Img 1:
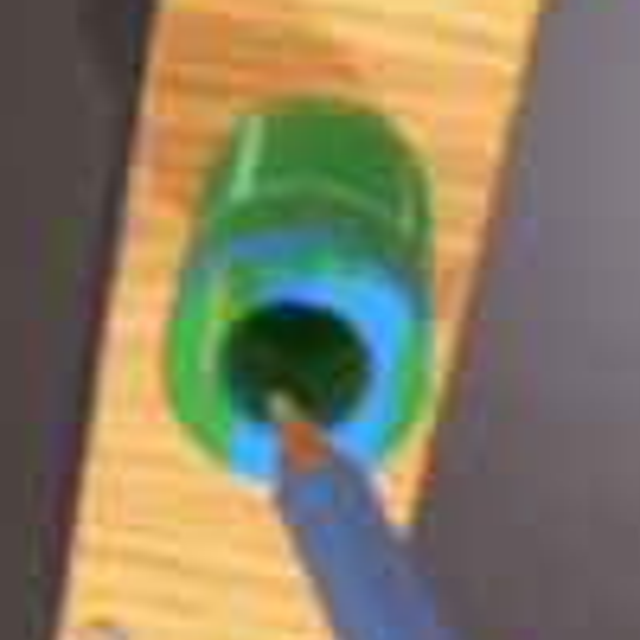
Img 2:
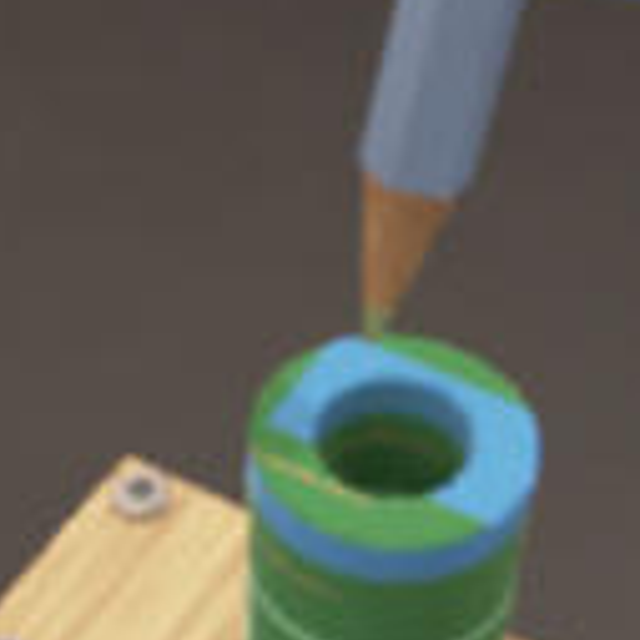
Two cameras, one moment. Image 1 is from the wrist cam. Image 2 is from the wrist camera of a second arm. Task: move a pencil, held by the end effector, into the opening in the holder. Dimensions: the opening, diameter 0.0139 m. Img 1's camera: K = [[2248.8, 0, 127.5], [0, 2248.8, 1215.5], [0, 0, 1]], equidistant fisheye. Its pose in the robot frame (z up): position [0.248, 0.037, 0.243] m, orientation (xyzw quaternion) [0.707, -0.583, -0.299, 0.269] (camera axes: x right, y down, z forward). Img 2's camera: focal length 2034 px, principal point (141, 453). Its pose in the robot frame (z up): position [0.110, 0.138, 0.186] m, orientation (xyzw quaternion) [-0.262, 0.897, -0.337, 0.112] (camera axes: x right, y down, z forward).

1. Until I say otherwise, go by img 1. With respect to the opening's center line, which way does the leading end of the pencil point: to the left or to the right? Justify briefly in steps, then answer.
Leading end at (276, 398)
30 mm back along its center line: (368, 594)
If it were straight, that would be at (254, 571)
The difference has a component of 117.2 px to the right
At about 13.28 px/mm, that's 117.2 / 13.28 = 8.8 mm
Its tail end leans asin(8.8 / 30) = 17° that way, so its leading end points to the left
Final answer: Left

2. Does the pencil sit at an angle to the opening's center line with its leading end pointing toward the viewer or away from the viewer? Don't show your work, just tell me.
Toward

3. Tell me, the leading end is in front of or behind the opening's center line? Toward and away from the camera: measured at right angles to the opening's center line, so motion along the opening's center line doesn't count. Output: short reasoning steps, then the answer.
Img 1: leading end at (276, 398), opening at (294, 371)
Img 2: leading end at (368, 344), opening at (393, 434)
Let g be the gap along the axis, d the offset away from img 1's camera, and s the offset to the right in img 1
s ≈ -1.4 mm
In img 1 it looks 2.5 mm out along the axis: 0.43 g + 0.9 d + 0.01 s = 2.5
In img 2 it looks 7.2 mm out along the axis: 0.67 g - 0.25 d + 0.7 s = 7.2
Solving: g = 11.2 mm, d = -2.6 mm
Final answer: In front

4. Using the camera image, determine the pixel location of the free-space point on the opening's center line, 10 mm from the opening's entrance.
(289, 419)

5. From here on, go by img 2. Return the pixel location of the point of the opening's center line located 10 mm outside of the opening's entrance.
(401, 353)

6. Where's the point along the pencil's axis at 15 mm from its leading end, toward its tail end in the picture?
(411, 182)

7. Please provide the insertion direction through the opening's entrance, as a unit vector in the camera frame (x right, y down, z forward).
[0.02, 0.66, 0.75]

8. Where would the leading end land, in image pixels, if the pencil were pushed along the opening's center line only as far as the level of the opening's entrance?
(360, 435)

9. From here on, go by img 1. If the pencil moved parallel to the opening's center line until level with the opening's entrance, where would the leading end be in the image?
(282, 345)

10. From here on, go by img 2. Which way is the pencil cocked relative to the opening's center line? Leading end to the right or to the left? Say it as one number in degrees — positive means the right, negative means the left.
-9
